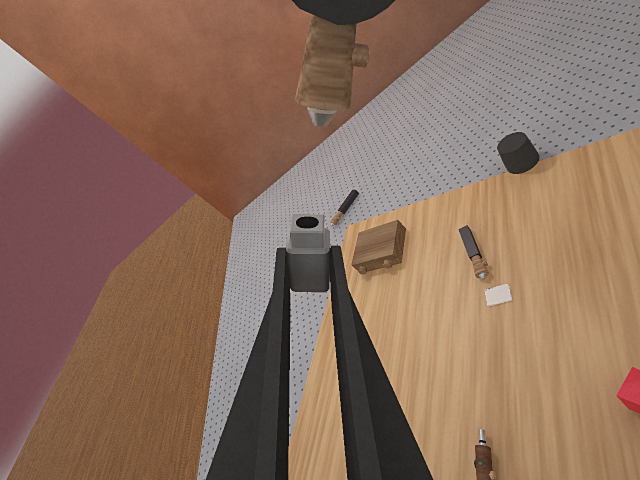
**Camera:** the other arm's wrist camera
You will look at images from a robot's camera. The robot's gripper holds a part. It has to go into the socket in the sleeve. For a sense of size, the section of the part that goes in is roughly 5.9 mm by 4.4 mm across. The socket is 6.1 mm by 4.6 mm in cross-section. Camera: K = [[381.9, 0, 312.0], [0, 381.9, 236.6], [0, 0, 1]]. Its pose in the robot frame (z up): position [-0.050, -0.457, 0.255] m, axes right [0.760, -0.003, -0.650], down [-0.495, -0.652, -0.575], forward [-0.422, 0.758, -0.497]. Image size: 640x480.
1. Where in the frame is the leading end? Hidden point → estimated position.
x=319, y=124
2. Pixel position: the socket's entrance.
x=307, y=222
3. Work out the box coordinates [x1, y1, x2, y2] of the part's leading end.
[312, 121, 327, 126]
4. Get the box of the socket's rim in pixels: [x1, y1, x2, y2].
[295, 216, 318, 228]
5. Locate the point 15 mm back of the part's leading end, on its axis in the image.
x=330, y=46
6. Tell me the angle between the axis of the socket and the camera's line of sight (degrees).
48°
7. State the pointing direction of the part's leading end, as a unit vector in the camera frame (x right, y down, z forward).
[-0.12, 0.77, 0.63]
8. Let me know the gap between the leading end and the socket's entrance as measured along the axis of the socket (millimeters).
28.6 mm
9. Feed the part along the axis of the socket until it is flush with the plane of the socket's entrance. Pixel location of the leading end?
x=321, y=224
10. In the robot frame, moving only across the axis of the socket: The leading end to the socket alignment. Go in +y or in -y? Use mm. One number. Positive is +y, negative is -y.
+1.1
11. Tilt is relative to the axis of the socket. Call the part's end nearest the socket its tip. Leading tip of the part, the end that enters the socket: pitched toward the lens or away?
Toward the lens
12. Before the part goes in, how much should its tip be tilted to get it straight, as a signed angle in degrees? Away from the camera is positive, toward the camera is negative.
+5°
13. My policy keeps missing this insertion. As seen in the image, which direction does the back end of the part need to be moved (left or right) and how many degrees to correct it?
Left, 8 degrees
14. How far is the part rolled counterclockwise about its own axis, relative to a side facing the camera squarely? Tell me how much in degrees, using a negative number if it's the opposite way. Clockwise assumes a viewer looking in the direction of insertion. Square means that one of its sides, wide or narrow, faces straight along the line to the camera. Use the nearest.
+6
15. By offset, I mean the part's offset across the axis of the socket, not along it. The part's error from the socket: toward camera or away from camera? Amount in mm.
Toward camera, 1.2 mm.
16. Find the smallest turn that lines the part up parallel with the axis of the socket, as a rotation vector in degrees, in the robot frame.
[3, -8, -3]
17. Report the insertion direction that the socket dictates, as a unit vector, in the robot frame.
[-0.63, 0.06, -0.78]
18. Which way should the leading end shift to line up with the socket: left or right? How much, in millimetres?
Left, 3.8 mm
